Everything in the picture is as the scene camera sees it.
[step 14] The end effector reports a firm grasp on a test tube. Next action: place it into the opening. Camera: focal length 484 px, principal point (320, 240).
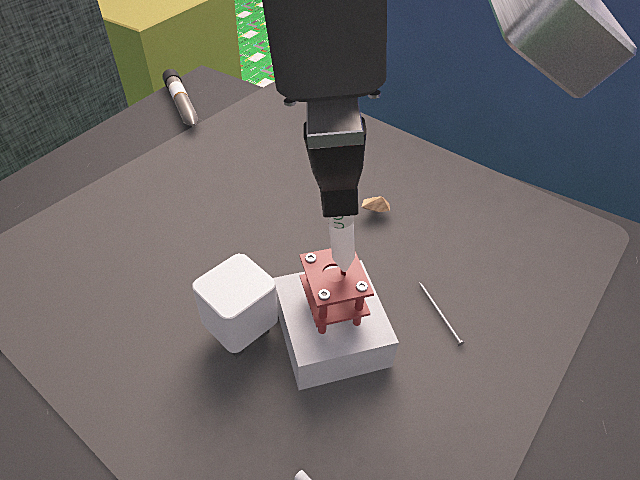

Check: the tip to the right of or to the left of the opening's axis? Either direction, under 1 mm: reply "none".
Right
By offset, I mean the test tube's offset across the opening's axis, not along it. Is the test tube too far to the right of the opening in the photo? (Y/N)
Y
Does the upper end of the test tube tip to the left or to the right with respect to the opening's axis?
Left
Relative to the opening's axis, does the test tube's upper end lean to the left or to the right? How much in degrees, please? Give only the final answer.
7° left
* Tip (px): (344, 269)
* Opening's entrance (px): (334, 272)
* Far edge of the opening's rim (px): (335, 263)
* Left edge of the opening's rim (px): (322, 271)
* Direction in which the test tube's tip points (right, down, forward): [0.09, 0.71, 0.70]
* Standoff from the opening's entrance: 2.8 mm
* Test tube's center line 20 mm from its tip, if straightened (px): (346, 246)
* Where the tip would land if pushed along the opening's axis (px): (344, 272)
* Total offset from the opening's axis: 5.8 mm
